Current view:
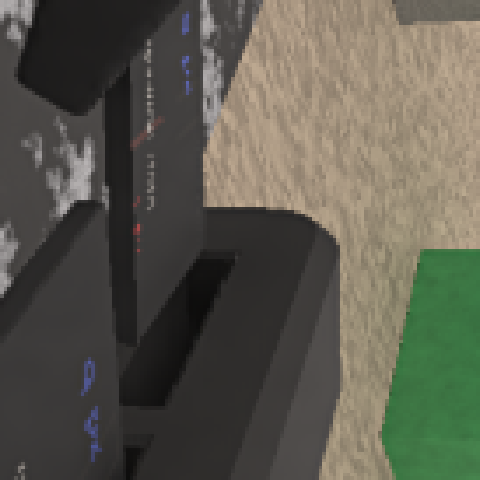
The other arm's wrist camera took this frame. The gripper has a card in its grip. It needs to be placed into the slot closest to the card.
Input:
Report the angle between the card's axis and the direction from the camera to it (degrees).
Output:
70 degrees

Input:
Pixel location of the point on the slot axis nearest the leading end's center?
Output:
(173,303)

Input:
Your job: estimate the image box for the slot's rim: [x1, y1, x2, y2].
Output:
[103, 251, 231, 403]

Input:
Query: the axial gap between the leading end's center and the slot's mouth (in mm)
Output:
1.5 mm

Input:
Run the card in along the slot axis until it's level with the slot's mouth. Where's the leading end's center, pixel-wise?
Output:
(163,307)

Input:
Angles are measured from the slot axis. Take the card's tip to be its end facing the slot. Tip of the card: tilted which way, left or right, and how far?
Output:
2° to the left

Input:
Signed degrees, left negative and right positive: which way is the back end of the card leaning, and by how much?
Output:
+2°

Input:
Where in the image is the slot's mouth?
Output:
(174,319)

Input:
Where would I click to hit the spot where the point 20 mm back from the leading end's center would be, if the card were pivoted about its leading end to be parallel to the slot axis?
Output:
(148,67)

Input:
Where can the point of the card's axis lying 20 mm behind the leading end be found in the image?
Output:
(157,60)

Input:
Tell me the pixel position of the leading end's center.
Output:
(162,291)

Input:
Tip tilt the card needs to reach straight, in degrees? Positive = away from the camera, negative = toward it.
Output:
+6°

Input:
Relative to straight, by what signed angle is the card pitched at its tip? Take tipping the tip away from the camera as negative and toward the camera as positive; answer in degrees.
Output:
+6°

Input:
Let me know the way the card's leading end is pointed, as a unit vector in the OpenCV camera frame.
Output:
[-0.01, 0.97, 0.23]

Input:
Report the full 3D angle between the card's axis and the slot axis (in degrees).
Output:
7 degrees
